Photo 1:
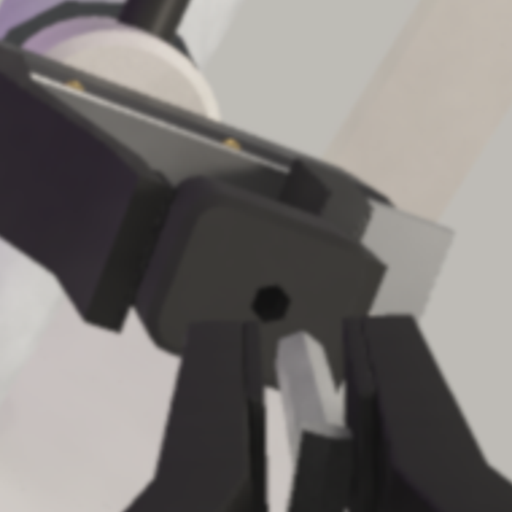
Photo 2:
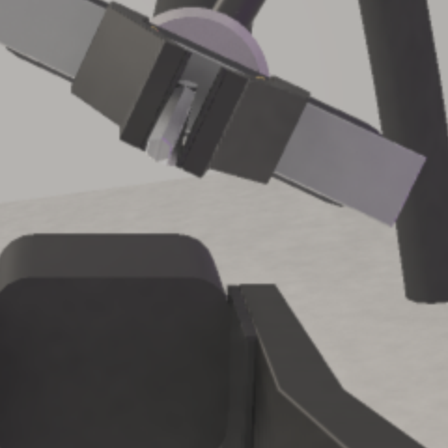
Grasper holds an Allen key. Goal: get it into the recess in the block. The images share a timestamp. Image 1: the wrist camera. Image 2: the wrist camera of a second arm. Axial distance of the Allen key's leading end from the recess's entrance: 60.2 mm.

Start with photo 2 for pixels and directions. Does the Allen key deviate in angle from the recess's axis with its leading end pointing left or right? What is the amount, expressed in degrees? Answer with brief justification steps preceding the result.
Leading end at (158, 149)
30 mm back along its center line: (177, 109)
If it were straight, that would be at (146, 109)
The difference has a component of 30.4 px right
At about 5.12 px/mm, that's 30.4 / 5.12 = 5.9 mm
Its rear end leans asin(5.9 / 30) = 11° that way, so its leading end points left
=> left, 11°
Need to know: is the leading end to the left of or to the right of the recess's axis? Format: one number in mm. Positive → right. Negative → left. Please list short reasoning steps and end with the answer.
Leading end at (158, 149), recess at (90, 317)
Gap along the axis ≈ 60.2 mm
Pushed straight in, it lands at (196, 277)
Its miss has a component of 110.9 px right
Scale that way ≈ 7.99 px/mm
Offset = 110.9 / 7.99 = 13.9 mm
=> 13.9
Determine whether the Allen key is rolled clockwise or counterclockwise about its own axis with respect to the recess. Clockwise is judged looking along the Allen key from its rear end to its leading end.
counterclockwise
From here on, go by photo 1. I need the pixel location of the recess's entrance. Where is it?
(271, 303)
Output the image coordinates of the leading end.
(298, 354)
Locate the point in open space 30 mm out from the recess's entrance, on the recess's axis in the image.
(324, 363)
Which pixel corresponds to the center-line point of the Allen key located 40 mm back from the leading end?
(321, 452)
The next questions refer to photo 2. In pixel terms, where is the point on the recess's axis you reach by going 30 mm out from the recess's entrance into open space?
(85, 238)
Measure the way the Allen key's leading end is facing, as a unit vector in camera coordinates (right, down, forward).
[-0.20, 0.23, -0.95]
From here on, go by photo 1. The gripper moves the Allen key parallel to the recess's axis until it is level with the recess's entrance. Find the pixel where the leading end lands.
(196, 234)
